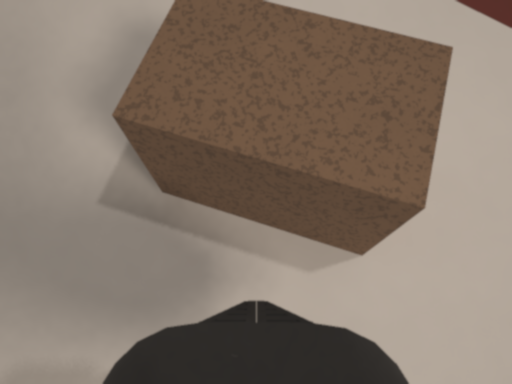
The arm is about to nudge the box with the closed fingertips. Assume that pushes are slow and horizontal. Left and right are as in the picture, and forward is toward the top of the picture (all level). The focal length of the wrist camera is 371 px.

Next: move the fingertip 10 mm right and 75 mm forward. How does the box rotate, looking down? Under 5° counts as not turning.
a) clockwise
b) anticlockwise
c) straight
c

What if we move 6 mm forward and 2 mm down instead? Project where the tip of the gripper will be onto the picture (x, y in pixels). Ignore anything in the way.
(256, 302)

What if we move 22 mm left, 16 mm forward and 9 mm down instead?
(201, 277)
